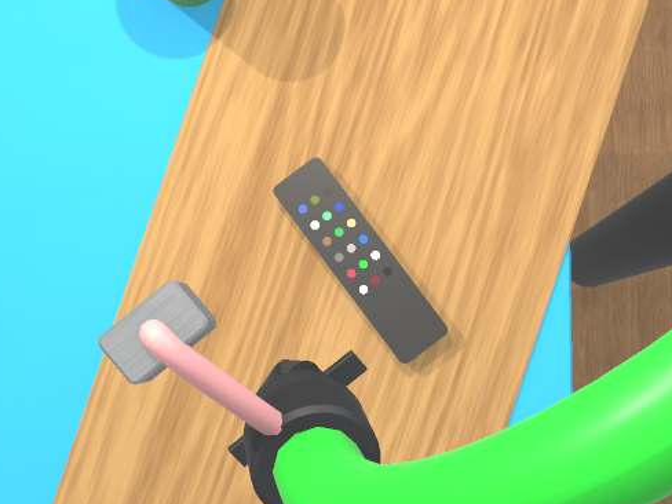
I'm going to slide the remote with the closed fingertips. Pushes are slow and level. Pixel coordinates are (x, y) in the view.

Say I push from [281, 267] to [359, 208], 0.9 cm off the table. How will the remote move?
It slides, and turns clockwise by about 35° (seen from above).
